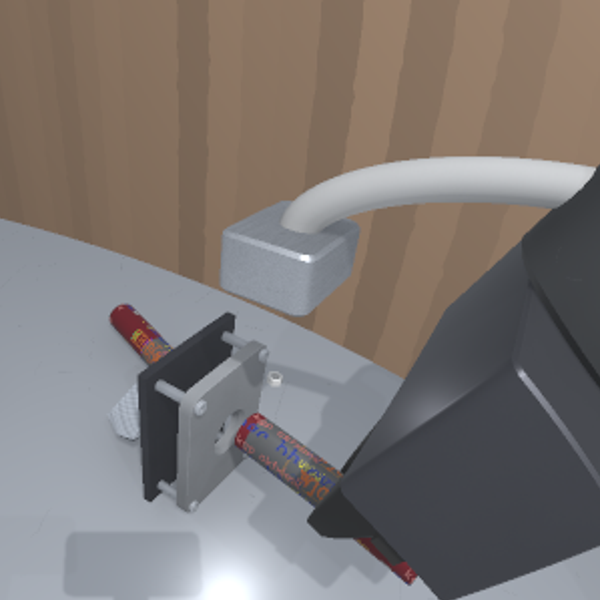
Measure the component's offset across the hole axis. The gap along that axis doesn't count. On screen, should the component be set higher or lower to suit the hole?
lower

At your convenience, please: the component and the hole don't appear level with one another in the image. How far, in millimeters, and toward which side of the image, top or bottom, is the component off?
Toward the top, 5.5 mm

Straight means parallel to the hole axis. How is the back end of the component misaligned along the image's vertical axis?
Tilted down

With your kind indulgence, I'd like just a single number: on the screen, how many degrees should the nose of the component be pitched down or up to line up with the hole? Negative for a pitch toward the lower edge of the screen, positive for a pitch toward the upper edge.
-5°
